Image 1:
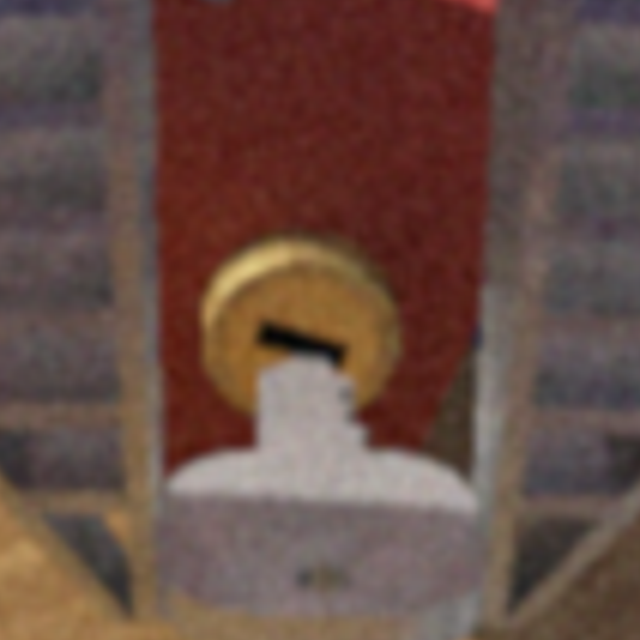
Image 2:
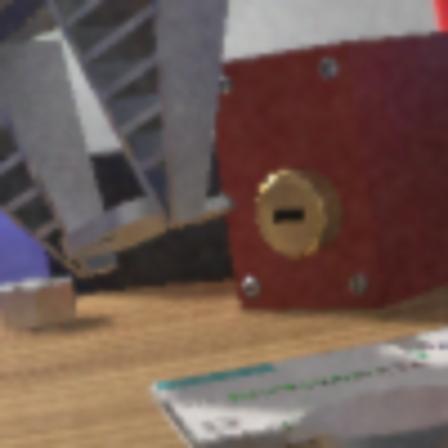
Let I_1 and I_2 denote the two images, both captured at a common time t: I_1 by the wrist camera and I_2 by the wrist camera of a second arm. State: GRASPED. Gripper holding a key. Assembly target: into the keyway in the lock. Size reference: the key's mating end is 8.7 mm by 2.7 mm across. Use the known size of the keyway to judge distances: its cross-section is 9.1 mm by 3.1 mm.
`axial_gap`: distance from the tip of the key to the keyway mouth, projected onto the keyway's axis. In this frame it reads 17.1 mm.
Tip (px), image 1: [309, 371]
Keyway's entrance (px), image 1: [301, 344]
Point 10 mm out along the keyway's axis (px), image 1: [303, 390]
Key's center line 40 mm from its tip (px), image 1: [323, 620]
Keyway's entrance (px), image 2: [288, 215]
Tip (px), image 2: [229, 203]
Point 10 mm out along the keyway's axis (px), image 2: [259, 222]
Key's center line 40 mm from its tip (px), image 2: [92, 233]
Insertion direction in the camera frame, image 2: [0.58, -0.04, 0.82]
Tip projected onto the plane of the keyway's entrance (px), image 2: [280, 192]
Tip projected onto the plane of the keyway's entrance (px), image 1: [305, 294]

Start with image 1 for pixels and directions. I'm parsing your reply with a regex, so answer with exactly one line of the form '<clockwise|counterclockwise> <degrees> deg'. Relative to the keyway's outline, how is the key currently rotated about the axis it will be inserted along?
counterclockwise 19 deg

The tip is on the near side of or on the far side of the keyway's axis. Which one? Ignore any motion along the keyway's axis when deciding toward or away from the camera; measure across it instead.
Near side

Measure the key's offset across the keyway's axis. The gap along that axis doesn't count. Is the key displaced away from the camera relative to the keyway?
No

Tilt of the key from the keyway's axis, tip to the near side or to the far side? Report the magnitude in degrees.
0°
